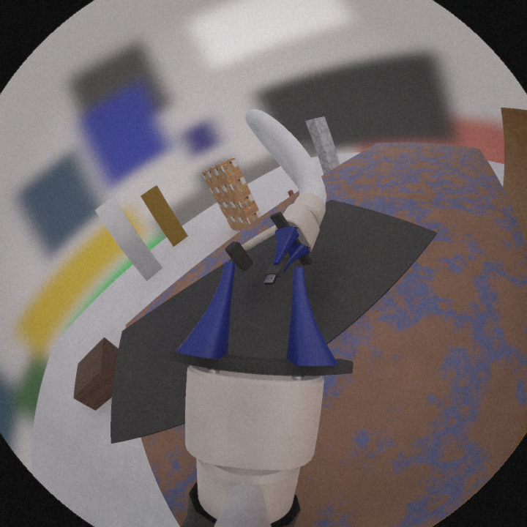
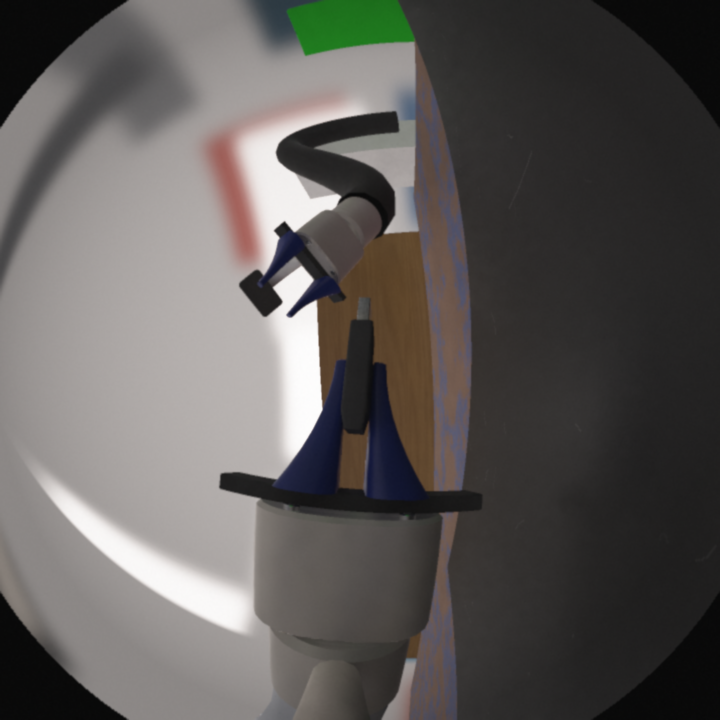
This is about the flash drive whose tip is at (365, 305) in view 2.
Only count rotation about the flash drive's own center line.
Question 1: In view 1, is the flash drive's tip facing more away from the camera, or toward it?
toward

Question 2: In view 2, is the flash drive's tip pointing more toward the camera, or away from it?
away

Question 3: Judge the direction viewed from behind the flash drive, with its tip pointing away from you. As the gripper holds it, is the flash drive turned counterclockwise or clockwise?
counterclockwise
